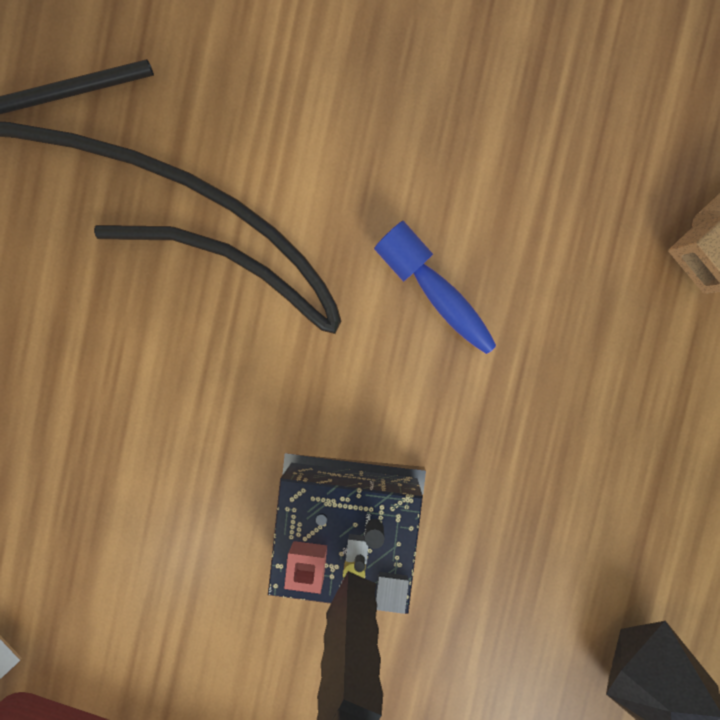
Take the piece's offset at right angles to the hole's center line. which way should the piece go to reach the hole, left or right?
left
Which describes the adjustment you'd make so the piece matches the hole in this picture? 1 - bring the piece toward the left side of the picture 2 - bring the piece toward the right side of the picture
1
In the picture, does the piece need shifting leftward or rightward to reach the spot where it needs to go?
It needs shifting leftward.
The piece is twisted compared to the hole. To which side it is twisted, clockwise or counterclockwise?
Clockwise
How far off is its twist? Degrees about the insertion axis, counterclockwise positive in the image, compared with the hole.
-19.6
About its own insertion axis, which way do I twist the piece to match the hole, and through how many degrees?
Counterclockwise, through 19.6 degrees.
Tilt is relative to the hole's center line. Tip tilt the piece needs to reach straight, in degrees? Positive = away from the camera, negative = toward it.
+4.2°
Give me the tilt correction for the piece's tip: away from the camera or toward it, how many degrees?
Away from the camera, 4.2°
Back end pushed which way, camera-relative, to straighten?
Toward the camera.
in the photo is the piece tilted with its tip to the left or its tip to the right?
left
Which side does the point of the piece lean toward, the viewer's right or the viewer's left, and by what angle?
The viewer's left, 3.3°
